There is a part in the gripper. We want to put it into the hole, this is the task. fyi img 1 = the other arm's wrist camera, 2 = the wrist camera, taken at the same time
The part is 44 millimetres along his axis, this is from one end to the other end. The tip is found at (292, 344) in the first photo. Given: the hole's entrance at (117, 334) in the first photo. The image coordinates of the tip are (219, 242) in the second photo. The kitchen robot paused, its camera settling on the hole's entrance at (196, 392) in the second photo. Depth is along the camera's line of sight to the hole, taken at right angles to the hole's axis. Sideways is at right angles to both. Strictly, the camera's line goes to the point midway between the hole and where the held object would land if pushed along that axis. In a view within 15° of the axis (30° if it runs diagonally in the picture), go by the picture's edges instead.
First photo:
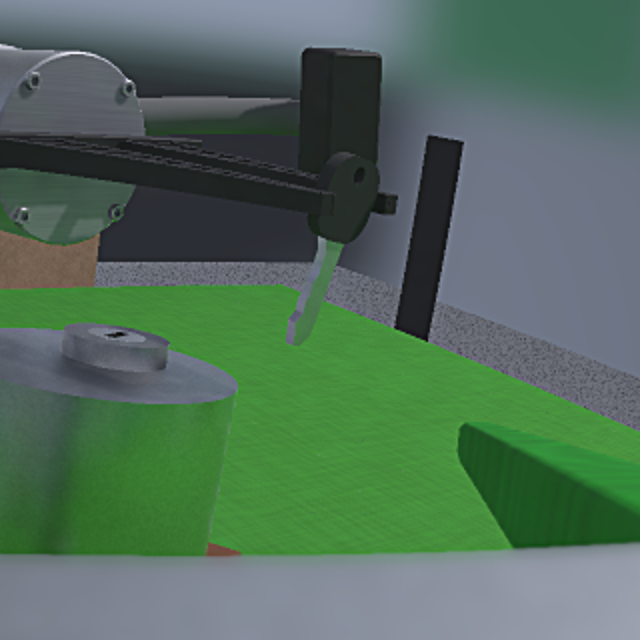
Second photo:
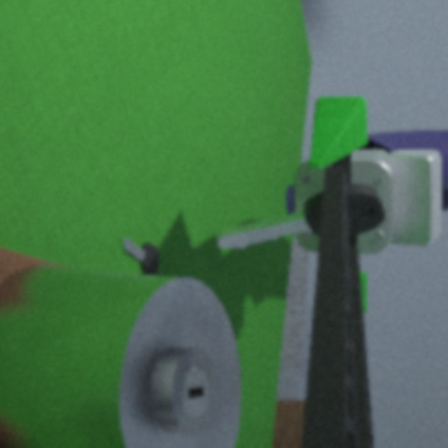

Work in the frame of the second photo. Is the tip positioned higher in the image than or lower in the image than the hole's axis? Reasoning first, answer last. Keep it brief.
Tip at (219, 242), hole at (196, 392)
Gap along the axis ≈ 7.2 mm
Pushed straight in, it lands at (194, 242)
Its miss has a component of 150.9 px up in the image
Scale that way ≈ 3.58 px/mm
Offset = 150.9 / 3.58 = 42.2 mm
Final answer: Higher
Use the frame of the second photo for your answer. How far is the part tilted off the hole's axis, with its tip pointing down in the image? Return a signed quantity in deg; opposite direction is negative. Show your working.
Tip at (219, 242)
30 mm back along its center line: (328, 217)
If it were straight, that would be at (331, 236)
The difference has a component of 19.0 px up in the image
At about 3.75 px/mm, that's 19.0 / 3.75 = 5.1 mm
Its tail end leans asin(5.1 / 30) = 10° that way, so its tip points down in the image
Final answer: 10
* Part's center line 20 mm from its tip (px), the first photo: (322, 259)
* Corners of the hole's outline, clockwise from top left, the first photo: (103, 335), (119, 331), (130, 334), (114, 338)
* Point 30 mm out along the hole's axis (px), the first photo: (136, 210)
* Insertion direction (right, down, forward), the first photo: [-0.15, 0.96, 0.24]
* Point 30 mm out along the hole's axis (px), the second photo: (314, 398)
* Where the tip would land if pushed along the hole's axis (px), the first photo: (286, 375)
